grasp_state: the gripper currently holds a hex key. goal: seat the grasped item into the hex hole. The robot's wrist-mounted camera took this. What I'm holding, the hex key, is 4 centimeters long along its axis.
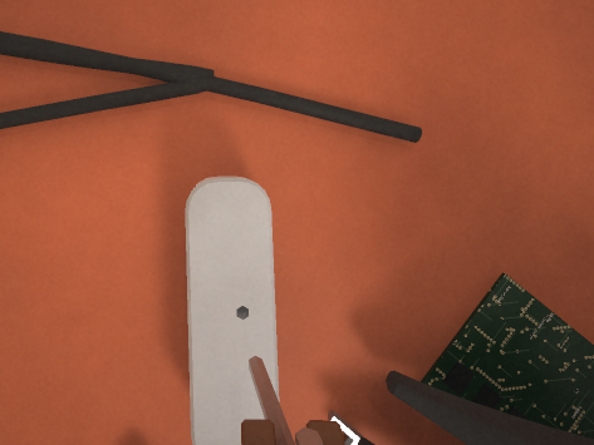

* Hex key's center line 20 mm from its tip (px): (277, 425)
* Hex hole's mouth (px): (242, 312)
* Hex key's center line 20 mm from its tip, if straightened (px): (268, 415)
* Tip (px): (255, 362)
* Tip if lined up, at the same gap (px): (254, 362)

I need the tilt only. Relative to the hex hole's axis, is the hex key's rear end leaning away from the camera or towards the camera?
Away

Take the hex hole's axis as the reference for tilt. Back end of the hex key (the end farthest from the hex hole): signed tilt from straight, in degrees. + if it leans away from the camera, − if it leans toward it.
7°

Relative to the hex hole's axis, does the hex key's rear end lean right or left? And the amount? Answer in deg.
Right, 4°

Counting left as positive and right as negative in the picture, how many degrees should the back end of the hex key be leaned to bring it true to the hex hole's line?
4°
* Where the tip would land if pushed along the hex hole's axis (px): (242, 312)
